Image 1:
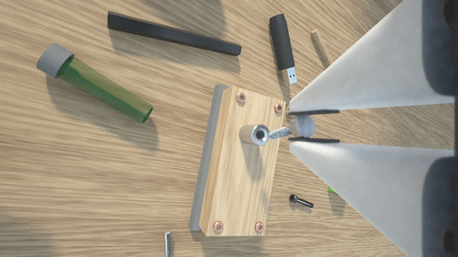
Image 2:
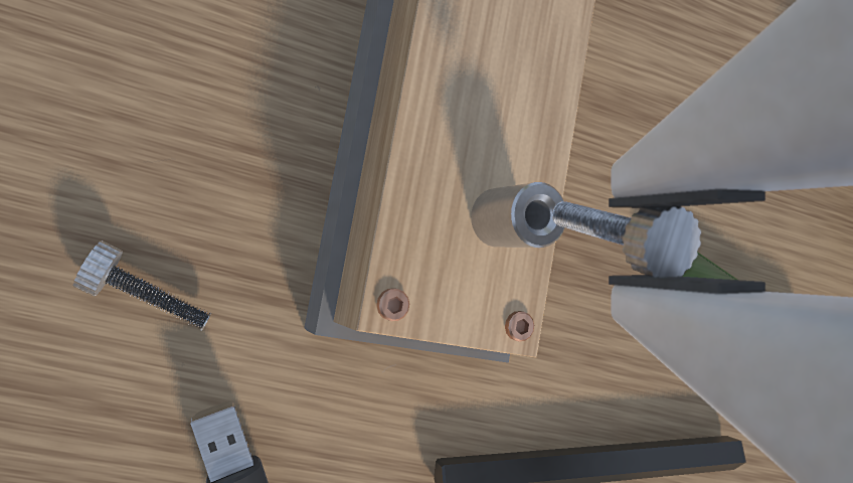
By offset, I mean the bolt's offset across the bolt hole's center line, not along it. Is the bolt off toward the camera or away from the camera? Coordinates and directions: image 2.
toward the camera

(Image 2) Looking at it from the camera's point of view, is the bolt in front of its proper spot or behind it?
front

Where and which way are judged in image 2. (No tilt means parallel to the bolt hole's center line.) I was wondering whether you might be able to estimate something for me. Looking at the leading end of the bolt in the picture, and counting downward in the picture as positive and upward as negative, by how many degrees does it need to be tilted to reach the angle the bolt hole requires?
+12°
